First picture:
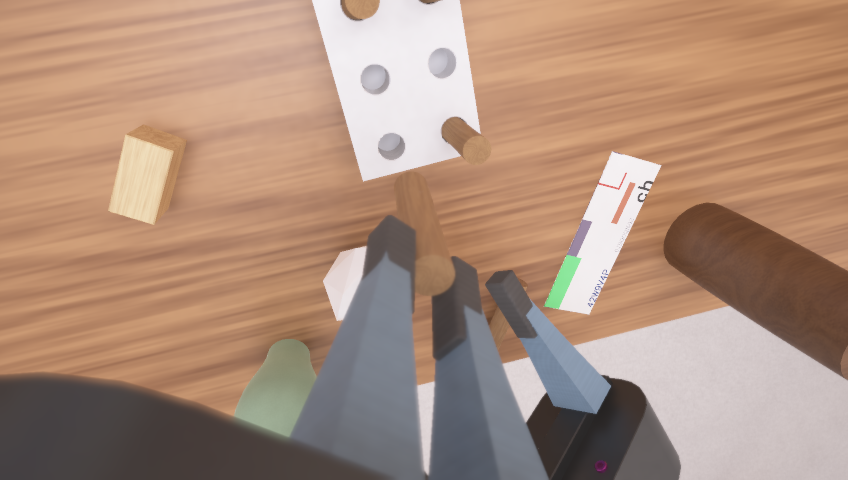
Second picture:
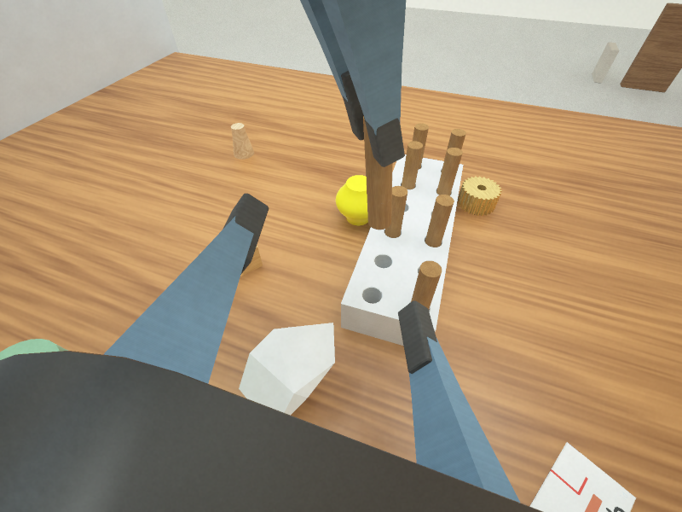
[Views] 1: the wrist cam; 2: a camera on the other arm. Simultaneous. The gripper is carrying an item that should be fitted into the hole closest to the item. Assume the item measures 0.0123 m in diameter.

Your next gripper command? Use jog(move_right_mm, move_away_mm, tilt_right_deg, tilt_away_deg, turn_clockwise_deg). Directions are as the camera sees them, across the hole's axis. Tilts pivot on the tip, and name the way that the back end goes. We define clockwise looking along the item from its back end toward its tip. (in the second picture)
jog(0.3, -1.1, 5, 2, 0)

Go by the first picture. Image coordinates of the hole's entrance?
[391, 146]

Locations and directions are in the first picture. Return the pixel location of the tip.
[410, 187]

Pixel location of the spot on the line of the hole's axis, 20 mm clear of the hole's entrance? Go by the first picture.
[396, 157]

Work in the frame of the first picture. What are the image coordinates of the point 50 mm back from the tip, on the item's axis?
[427, 258]

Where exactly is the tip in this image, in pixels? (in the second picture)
[379, 221]

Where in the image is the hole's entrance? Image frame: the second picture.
[372, 294]

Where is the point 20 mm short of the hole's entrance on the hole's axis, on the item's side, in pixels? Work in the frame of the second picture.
[374, 276]

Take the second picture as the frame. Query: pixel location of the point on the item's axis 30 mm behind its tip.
[379, 175]

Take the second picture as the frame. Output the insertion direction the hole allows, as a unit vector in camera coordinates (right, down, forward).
[0.00, 0.66, 0.75]

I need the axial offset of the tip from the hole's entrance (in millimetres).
66 mm

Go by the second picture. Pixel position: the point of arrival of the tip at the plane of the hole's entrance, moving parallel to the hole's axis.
[371, 293]

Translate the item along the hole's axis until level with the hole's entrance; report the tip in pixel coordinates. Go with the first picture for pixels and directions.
[390, 145]
